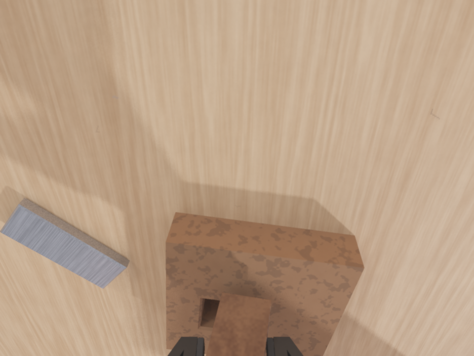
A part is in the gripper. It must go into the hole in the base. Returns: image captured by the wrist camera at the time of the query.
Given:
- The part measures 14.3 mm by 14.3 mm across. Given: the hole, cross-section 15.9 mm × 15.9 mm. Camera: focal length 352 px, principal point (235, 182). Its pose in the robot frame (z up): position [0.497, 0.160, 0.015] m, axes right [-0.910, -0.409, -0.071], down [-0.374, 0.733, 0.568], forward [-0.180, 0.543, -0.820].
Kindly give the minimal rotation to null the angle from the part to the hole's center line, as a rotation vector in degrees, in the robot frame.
[5, -5, 0]

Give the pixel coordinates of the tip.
(246, 310)

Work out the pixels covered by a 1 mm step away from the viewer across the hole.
1.8

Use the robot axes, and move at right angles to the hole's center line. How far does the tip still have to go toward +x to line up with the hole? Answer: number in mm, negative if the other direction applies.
1.6

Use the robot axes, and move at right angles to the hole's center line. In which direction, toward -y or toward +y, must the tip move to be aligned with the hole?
+y

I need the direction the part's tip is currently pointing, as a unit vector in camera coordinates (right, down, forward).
[0.19, -0.59, 0.78]

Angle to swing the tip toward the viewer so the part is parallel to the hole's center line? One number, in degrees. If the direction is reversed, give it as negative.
-3

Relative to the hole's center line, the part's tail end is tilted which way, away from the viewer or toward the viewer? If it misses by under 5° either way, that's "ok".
ok

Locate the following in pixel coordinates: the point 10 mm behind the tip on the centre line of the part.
(240, 341)

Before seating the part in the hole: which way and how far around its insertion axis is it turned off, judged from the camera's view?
counterclockwise 6°

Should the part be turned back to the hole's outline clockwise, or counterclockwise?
clockwise

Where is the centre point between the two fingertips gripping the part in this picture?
(235, 342)

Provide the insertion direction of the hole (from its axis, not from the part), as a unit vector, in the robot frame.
[0.00, 0.00, -1.00]

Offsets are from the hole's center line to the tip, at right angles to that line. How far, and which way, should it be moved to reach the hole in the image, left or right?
6.5 mm left

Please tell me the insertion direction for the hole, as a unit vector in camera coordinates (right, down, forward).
[0.07, -0.57, 0.82]

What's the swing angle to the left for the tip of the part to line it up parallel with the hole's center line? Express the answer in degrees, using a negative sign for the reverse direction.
7

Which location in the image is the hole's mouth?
(224, 317)

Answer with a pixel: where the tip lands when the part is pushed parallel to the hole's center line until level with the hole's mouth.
(246, 295)

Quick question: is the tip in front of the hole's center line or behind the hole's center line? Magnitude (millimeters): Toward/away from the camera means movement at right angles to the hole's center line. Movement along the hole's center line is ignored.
12.3 mm in front

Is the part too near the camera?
Yes

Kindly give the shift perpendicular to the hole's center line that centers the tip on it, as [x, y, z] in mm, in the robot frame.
[1.6, 13.8, 0.0]

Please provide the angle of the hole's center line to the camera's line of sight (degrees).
56
